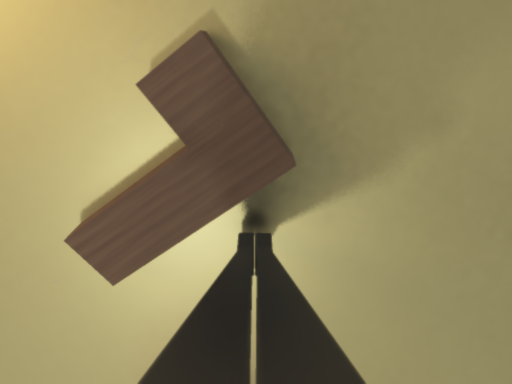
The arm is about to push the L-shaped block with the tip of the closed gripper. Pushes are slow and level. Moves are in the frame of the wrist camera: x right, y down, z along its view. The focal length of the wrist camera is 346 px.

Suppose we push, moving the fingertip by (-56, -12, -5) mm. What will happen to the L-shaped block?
It slides, and turns clockwise by about 30° (seen from above).
